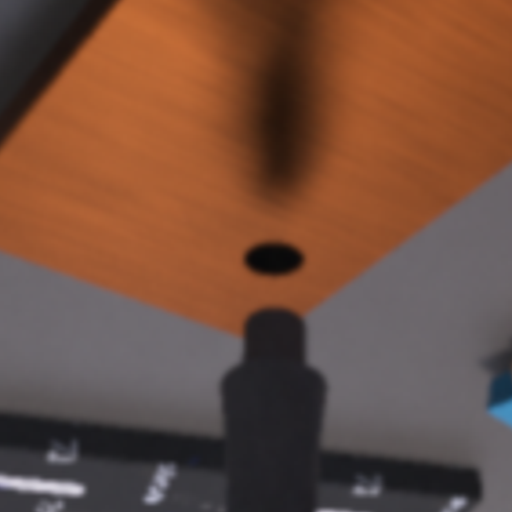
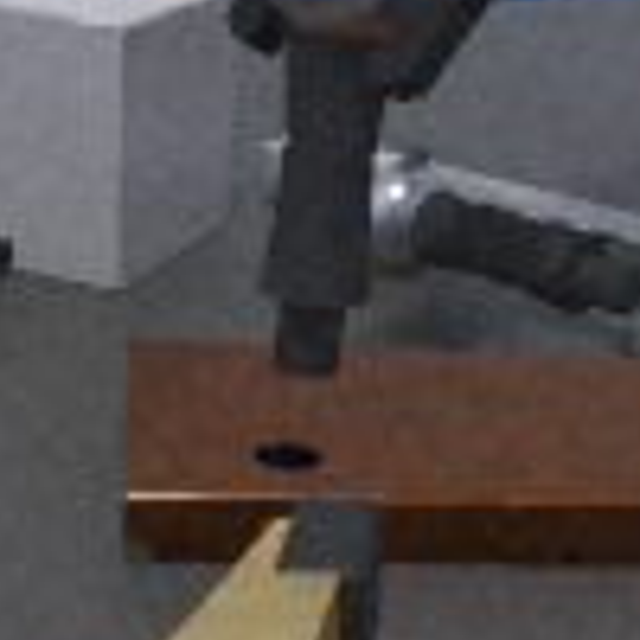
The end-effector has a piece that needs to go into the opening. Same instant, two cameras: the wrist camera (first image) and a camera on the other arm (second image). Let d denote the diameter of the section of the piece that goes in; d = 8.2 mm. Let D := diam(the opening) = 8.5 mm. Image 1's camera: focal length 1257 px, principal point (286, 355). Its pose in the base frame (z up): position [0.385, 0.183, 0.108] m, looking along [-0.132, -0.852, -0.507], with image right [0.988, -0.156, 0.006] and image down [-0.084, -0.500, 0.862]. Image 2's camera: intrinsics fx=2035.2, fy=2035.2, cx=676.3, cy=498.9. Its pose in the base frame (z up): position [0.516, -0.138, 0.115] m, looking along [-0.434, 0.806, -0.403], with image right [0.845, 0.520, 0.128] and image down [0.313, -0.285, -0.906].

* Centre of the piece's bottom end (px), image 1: (274, 324)
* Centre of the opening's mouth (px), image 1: (273, 259)
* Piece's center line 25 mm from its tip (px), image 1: (272, 494)
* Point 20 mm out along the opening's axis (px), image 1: (273, 388)
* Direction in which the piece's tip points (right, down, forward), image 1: [0.01, -0.82, 0.57]
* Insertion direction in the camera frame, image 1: [-0.01, -0.86, 0.51]
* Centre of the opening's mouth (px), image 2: (288, 456)
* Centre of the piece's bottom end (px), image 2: (306, 367)
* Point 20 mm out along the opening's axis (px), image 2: (296, 306)
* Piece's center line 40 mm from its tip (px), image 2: (341, 46)
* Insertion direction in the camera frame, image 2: [-0.13, 0.91, 0.40]
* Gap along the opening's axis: 11.6 mm
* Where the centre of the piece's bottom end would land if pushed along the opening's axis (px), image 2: (301, 453)
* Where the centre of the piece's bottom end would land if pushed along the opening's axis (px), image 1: (274, 251)
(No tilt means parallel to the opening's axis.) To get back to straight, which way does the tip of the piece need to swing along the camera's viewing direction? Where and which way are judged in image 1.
Toward the camera
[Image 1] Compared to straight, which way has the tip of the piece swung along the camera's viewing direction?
Away from the camera
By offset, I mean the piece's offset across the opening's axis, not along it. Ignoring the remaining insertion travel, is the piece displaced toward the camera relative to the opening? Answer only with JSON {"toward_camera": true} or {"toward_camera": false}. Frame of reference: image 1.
{"toward_camera": true}
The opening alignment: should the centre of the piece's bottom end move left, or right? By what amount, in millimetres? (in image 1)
Left, 0.1 mm
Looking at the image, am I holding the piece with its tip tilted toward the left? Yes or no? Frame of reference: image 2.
Yes
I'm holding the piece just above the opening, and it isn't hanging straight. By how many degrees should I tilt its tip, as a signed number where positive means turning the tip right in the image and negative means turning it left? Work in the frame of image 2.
3°
